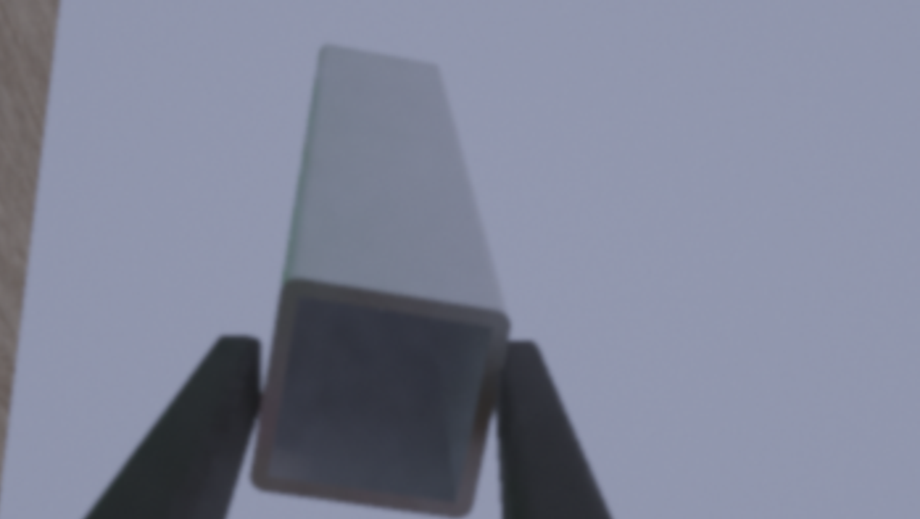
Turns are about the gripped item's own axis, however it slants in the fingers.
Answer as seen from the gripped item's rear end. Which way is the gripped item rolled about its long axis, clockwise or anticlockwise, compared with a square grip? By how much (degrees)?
clockwise, 10°
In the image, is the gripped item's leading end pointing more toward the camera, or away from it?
away
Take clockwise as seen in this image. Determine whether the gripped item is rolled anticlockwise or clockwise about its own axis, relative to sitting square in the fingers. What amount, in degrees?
clockwise, 10°
